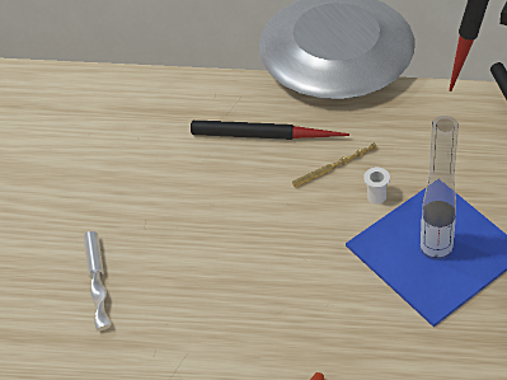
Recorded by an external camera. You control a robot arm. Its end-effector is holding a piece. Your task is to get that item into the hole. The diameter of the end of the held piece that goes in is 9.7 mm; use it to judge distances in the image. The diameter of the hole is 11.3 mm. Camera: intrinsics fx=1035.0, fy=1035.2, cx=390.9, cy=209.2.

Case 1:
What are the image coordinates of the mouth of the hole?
(445, 125)

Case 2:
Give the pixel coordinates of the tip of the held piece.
(450, 90)

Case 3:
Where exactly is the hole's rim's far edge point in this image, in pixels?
(445, 118)

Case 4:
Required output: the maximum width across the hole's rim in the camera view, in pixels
18

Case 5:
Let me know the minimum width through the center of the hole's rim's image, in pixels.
13

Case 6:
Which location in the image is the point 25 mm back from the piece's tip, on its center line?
(460, 59)

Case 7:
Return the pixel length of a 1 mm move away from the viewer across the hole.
1.2

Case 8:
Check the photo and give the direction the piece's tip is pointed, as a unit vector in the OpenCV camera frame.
[-0.20, 0.68, 0.70]

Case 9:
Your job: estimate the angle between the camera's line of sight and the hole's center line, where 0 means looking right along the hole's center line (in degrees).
44

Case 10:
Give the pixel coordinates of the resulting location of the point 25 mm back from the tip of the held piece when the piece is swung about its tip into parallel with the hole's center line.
(452, 61)

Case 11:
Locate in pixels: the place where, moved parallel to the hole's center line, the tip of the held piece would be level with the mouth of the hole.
(449, 97)

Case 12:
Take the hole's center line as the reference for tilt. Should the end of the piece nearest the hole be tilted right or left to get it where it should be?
right

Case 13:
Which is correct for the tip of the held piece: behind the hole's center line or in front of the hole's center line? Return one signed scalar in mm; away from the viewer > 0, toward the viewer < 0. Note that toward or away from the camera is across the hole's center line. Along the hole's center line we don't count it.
+24.9

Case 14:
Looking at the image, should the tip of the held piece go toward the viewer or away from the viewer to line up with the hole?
Toward

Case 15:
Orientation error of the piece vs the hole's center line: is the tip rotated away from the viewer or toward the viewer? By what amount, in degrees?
6 degrees toward

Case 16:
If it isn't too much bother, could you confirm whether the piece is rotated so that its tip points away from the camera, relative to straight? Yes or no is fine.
No
